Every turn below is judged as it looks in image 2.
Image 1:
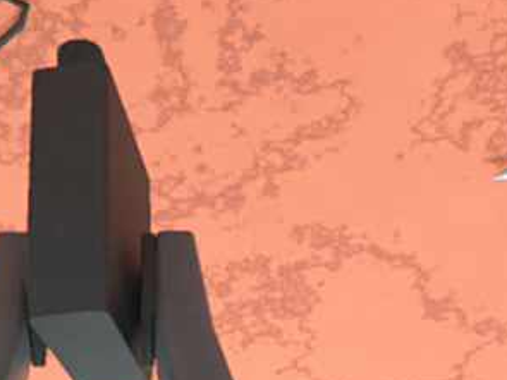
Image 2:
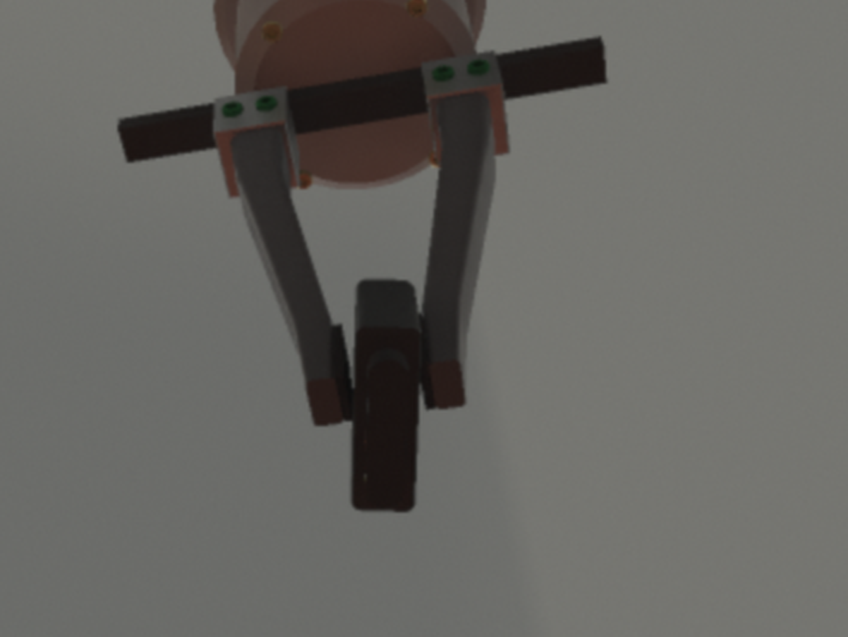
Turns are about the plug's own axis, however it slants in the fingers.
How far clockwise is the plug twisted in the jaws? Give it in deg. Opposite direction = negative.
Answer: 10.7
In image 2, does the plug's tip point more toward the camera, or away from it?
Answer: toward
